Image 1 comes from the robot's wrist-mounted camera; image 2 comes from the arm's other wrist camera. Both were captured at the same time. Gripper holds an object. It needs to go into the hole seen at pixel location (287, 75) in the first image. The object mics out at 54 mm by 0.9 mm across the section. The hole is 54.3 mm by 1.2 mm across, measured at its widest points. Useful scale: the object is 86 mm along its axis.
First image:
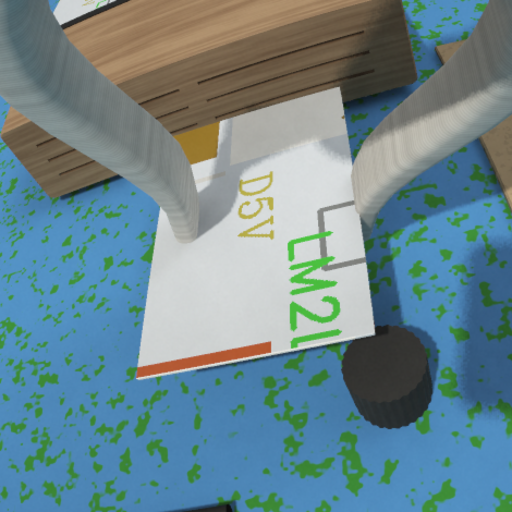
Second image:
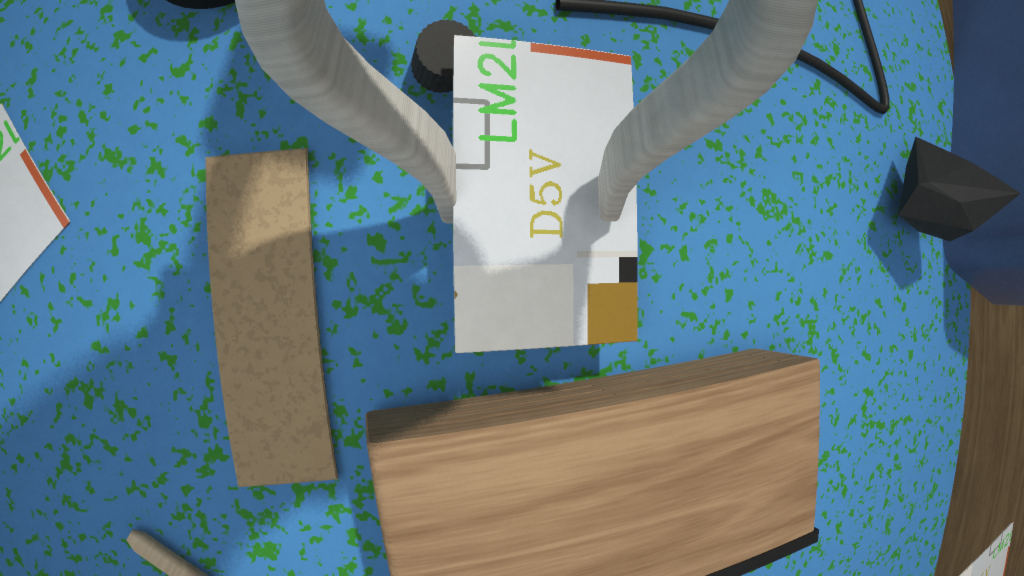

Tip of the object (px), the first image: (253, 111)
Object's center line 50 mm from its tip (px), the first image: (250, 232)
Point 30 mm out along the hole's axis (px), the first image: (298, 133)
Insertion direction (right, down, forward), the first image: [-0.08, -0.82, 0.57]
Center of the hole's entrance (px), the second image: (513, 404)
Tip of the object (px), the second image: (551, 347)
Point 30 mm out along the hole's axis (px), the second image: (503, 296)
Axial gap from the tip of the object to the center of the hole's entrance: 14.7 mm
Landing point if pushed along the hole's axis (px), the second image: (555, 398)
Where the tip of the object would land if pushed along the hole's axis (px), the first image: (250, 85)

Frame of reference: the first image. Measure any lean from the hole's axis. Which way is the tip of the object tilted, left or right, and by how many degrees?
Right, 5 degrees

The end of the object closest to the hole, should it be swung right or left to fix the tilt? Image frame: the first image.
It should be swung left.

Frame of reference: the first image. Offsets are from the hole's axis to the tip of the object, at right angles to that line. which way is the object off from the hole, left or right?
left

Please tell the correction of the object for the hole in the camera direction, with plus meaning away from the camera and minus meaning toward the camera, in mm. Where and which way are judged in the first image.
-1.5 mm

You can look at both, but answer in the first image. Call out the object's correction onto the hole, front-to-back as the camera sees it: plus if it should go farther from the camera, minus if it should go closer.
-1.5 mm

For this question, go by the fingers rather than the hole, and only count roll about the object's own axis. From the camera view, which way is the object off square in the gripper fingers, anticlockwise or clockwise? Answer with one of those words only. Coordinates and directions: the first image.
anticlockwise

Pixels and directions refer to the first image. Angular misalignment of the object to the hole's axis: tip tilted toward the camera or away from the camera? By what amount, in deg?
Away, 1 deg

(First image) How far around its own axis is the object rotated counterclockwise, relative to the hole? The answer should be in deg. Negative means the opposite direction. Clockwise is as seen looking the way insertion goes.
+2

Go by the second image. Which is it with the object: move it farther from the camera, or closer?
Move it closer to the camera, 2.7 mm.

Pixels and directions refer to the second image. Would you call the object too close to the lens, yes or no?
No
